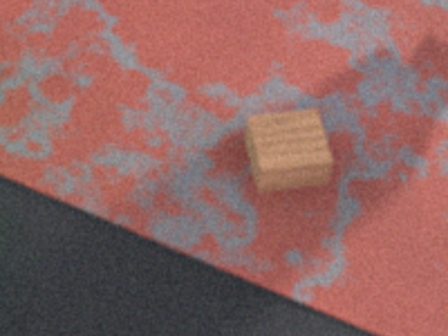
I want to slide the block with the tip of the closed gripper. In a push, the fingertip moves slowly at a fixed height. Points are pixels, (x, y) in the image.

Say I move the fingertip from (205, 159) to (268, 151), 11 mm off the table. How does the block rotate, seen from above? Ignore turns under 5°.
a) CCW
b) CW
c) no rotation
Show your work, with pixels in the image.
In the image, it goes mostly right.
The center of mass is at (287, 150).
The push's line passes through the center of mass.
Pushing right, through the center of mass, slides it with almost no turn.
Answer: c
